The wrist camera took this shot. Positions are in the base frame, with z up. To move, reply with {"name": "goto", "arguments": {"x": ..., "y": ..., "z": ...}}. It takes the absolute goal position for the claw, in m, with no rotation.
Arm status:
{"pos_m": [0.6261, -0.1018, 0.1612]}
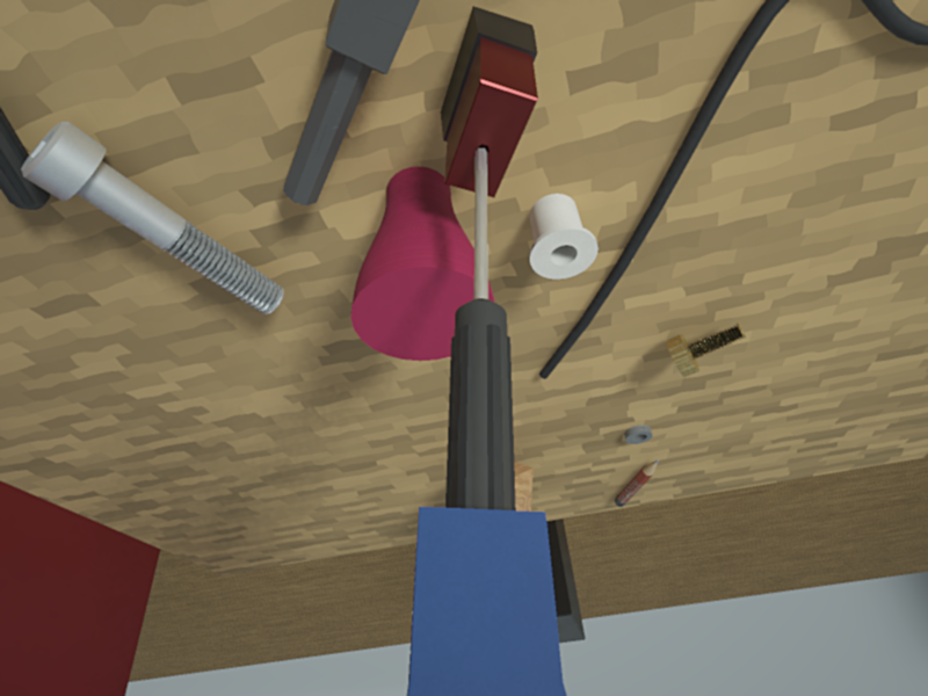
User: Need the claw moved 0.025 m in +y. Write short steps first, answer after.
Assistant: Now at [0.6261, -0.1018, 0.1612]
Move by [0.0000, 0.0250, 0.0000]
x: 0.6261 + 0.0000 = 0.6261
y: -0.1018 + 0.0250 = -0.0768
z: 0.1612 + 0.0000 = 0.1612
So: {"name": "goto", "arguments": {"x": 0.6261, "y": -0.0768, "z": 0.1612}}
